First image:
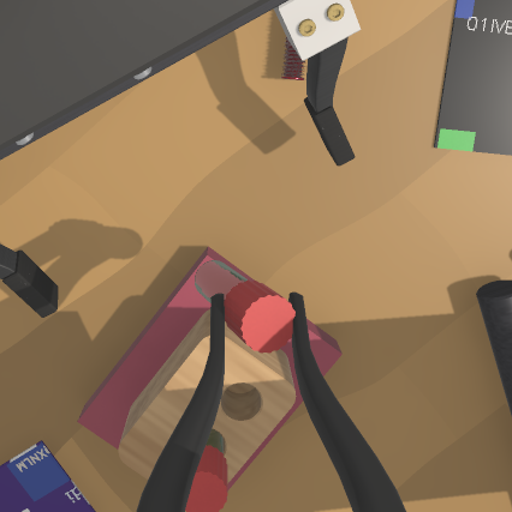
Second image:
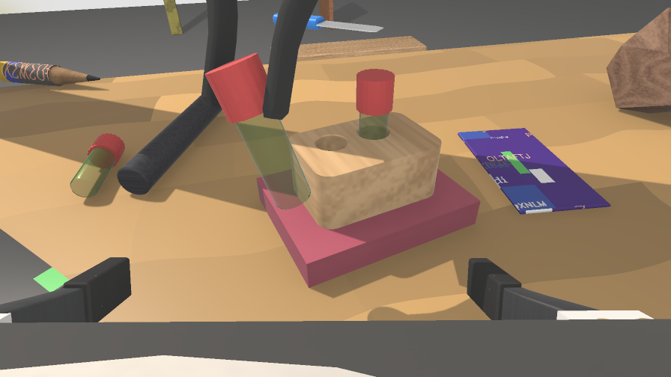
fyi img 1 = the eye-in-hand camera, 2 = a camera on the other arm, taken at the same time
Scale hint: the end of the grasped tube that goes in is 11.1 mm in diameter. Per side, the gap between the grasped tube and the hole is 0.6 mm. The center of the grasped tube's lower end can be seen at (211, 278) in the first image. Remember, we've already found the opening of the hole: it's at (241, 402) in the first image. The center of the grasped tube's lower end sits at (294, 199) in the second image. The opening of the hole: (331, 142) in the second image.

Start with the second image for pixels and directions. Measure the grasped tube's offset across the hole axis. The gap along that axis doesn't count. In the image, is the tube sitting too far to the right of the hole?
No

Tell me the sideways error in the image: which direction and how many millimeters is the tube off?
Left, 13.3 mm

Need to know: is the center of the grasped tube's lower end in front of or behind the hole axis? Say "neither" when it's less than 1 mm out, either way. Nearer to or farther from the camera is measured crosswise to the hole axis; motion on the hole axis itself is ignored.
in front

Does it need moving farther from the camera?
Yes.

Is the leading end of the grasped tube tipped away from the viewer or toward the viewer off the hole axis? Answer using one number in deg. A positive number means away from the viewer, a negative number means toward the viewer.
-10

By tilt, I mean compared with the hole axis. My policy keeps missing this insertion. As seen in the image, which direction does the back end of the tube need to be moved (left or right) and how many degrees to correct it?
Right, 18 degrees

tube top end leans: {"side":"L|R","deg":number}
{"side":"L","deg":18}
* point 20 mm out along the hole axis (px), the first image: (243, 439)
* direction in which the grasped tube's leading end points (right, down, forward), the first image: [-0.34, -0.13, 0.93]
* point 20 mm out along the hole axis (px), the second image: (329, 91)
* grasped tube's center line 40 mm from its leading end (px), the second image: (232, 66)
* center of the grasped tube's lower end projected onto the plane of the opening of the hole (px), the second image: (295, 207)
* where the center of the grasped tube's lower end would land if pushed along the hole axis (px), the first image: (212, 275)

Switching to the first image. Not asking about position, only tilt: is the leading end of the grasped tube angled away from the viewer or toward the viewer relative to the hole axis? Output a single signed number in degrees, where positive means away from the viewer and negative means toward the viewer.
1

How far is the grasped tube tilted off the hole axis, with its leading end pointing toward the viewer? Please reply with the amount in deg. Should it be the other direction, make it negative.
-1
